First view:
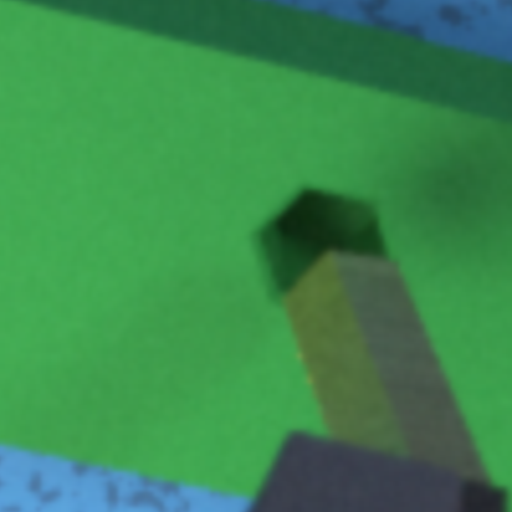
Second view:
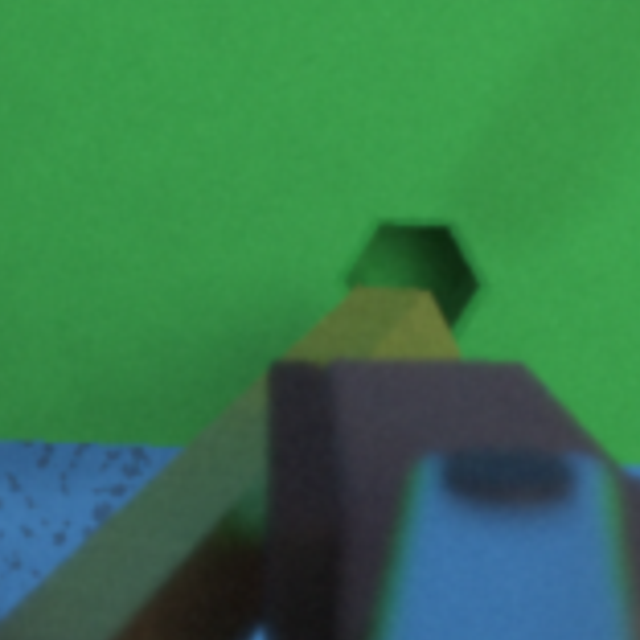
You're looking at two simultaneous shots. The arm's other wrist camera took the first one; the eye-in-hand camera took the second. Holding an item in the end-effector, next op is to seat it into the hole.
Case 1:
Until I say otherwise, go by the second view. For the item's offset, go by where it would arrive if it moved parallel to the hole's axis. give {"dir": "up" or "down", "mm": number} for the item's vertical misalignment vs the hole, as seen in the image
{"dir": "down", "mm": 2}
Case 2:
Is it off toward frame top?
No
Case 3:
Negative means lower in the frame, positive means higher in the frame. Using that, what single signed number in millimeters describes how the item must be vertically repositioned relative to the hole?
+2 mm
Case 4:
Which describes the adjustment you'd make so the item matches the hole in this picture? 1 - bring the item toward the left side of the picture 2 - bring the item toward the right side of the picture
2
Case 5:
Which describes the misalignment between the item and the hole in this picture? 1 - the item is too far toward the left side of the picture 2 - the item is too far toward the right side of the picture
1
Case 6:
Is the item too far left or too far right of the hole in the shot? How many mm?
Left, 1 mm
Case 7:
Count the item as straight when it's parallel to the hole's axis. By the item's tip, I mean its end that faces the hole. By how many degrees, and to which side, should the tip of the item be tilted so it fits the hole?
10° to the left
